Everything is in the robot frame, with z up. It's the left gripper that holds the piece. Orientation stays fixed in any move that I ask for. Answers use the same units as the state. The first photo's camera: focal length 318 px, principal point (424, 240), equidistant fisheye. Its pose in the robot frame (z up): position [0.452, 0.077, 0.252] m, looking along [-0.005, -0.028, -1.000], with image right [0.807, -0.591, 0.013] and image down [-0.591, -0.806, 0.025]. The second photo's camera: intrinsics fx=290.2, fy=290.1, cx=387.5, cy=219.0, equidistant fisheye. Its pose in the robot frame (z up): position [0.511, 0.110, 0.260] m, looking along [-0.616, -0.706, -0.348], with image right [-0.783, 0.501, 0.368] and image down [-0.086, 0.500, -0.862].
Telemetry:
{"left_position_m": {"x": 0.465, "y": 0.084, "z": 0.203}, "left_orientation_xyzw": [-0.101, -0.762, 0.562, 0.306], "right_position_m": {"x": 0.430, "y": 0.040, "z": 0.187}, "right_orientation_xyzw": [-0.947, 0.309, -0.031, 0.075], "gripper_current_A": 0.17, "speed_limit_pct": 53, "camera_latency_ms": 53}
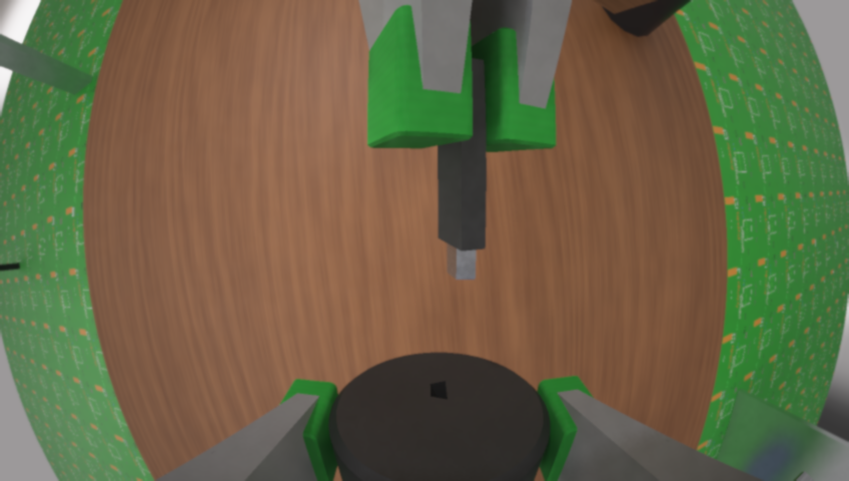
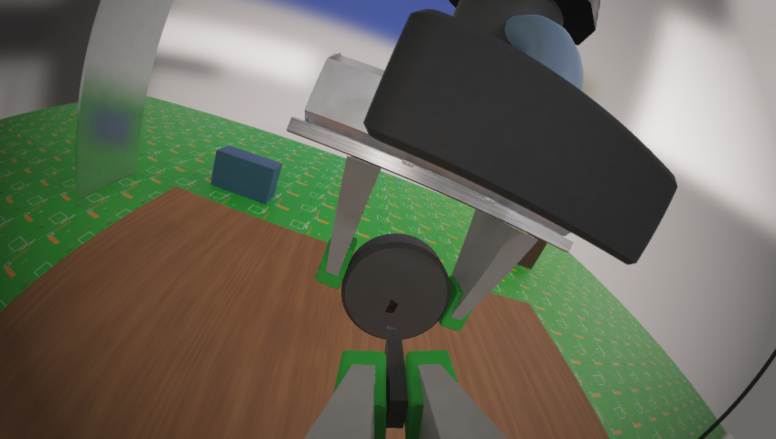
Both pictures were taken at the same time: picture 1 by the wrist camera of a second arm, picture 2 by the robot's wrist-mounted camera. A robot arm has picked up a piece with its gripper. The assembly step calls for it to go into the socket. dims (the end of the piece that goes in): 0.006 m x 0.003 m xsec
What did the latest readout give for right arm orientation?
[-0.947, 0.309, -0.031, 0.075]
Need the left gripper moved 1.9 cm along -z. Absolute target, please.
{"x": 0.465, "y": 0.084, "z": 0.184}
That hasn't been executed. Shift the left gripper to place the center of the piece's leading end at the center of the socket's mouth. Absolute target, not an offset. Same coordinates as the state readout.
{"x": 0.447, "y": 0.064, "z": 0.193}
